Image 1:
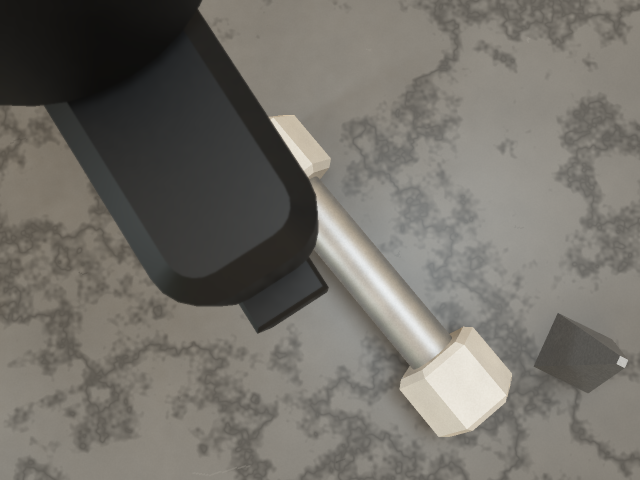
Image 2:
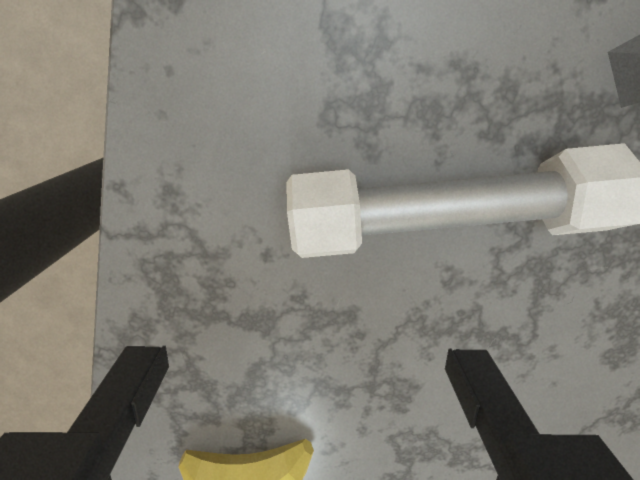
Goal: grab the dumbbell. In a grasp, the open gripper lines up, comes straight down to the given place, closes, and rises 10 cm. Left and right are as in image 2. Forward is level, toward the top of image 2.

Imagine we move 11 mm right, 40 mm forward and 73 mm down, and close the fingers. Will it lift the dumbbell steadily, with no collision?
No

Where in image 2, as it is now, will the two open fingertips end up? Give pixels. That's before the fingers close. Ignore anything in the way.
(228, 187) and (431, 191)

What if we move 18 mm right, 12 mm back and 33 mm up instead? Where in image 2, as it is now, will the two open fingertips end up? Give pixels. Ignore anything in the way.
(197, 466) and (535, 466)

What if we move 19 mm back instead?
(175, 396) and (439, 398)

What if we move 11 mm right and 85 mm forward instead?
(159, 97) and (525, 107)

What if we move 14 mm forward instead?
(161, 322) and (451, 325)
